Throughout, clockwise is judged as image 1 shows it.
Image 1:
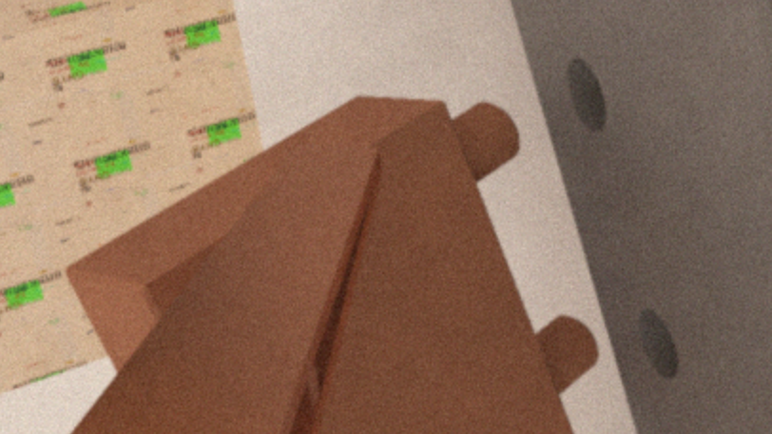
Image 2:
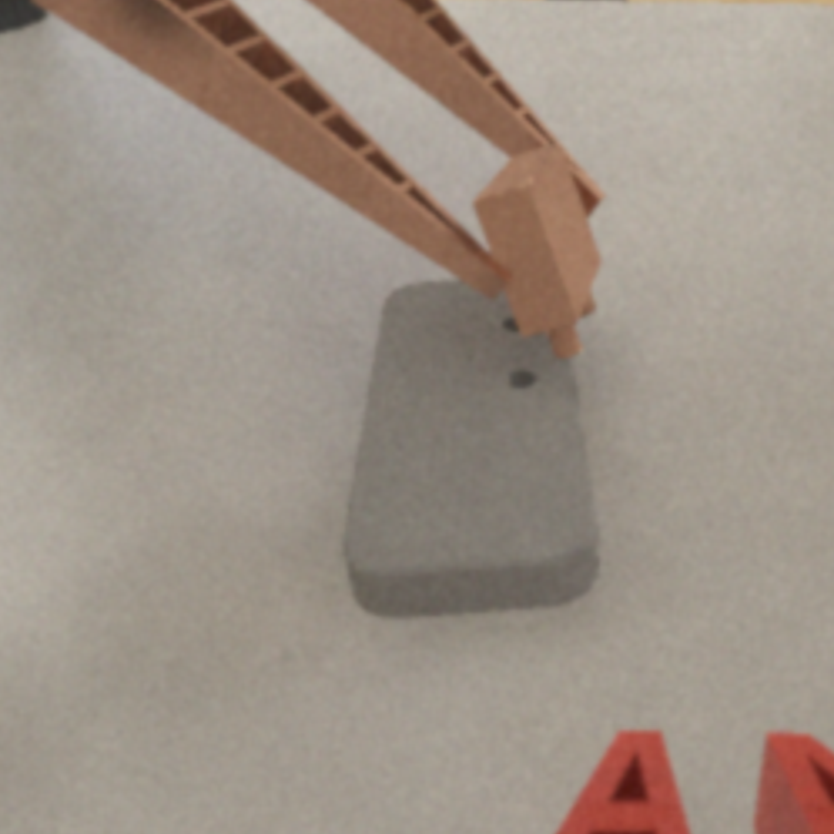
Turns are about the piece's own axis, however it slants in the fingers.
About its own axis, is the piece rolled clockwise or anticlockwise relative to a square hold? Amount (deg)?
anticlockwise, 21 degrees

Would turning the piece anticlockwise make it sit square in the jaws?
no
